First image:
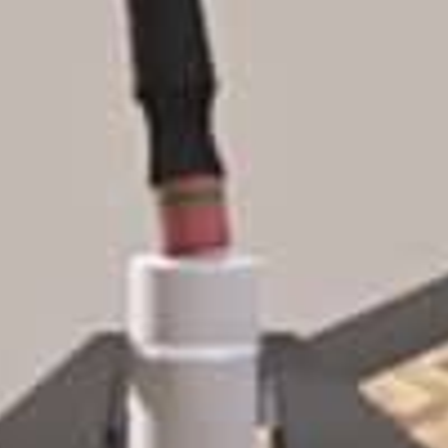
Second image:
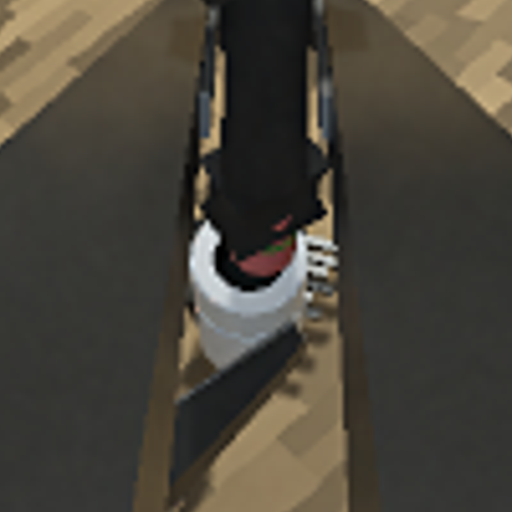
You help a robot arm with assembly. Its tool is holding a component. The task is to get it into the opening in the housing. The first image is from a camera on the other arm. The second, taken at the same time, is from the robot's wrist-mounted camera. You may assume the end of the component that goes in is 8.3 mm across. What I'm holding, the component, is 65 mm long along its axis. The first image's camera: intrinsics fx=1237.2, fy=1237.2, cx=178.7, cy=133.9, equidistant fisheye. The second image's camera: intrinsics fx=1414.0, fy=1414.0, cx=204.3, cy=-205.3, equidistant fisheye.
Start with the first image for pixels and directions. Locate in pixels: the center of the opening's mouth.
(196, 259)
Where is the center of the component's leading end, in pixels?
(197, 252)
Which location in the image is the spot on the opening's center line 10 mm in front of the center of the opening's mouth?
(196, 173)
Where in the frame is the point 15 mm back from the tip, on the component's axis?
(180, 127)
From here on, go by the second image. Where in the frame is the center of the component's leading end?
(262, 248)
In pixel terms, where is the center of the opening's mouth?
(249, 258)
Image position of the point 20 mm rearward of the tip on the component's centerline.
(264, 156)
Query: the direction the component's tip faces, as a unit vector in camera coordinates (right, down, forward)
[0.02, 0.77, 0.64]
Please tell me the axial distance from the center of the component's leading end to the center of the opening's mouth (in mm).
0.8
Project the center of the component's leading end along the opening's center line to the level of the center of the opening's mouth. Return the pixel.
(262, 250)
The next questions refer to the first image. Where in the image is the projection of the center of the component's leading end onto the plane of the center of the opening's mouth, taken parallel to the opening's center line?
(197, 258)
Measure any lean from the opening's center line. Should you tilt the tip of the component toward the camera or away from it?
away
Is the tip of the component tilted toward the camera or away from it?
toward
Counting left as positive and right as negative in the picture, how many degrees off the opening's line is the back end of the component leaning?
8°
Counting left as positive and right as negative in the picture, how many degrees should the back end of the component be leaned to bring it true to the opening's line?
-8°
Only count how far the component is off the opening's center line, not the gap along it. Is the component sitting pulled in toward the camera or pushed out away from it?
Pushed out away from the camera, 2.0 mm.
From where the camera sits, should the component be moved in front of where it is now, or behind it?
in front
